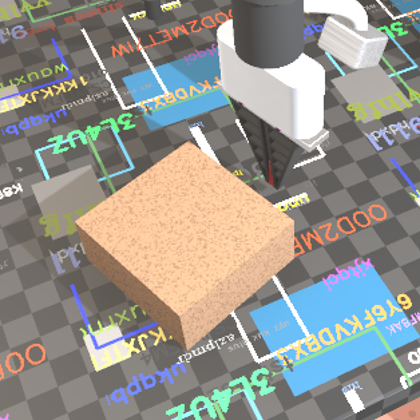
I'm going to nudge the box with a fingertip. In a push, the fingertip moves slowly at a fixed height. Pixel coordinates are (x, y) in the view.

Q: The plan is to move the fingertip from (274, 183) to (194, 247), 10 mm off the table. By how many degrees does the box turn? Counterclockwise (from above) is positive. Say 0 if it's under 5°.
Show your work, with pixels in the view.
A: In the view, it goes mostly left.
The center of mass is at (188, 240). Projected to the push's height, it's at (189, 250).
The push's line passes through the center of mass.
Pushing left, through the center of mass, slides it with almost no turn.
Answer: 0
